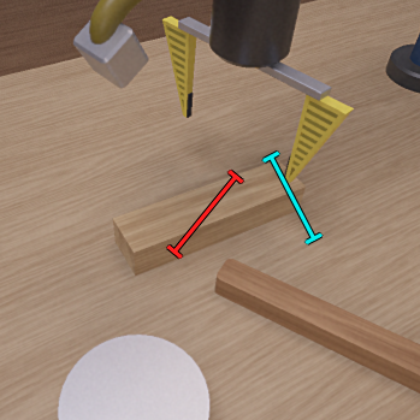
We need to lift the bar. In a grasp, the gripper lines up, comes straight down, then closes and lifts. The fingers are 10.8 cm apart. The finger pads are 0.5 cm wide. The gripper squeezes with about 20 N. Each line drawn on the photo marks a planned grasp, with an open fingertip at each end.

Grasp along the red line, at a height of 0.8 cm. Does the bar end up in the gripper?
No
